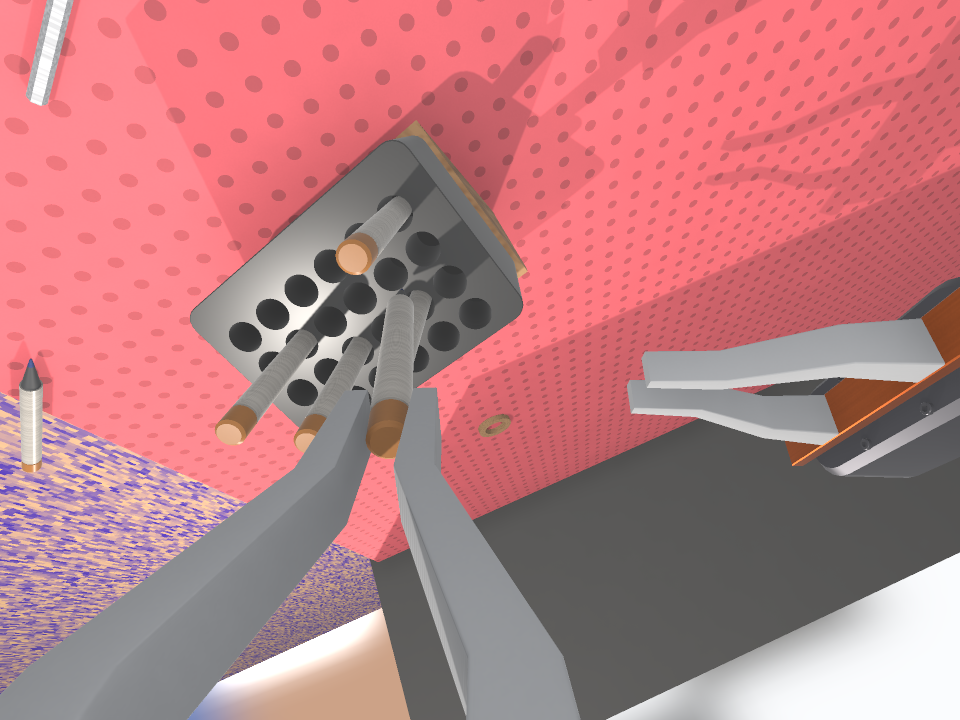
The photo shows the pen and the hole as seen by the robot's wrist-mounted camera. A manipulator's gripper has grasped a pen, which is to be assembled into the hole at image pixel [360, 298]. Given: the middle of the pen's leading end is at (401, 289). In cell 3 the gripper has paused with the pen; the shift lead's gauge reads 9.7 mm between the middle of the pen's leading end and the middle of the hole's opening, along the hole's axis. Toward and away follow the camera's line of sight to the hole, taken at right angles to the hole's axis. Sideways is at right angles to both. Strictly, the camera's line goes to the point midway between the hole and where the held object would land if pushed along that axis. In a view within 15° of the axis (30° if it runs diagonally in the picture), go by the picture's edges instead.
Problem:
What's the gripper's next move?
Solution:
Tilt the pen's tail end 6° left and 4° to the far side, pivoting on its leading end. Shift the pen 12.8 mm left and 17.0 mm to the far side. Then slide it straight in.
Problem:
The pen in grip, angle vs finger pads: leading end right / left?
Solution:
Left
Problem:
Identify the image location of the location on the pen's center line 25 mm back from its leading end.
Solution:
(400, 309)
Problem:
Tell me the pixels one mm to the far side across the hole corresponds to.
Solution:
2.1
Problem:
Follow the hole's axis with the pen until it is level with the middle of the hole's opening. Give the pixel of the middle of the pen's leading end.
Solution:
(405, 282)
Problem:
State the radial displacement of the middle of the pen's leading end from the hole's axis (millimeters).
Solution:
21.3
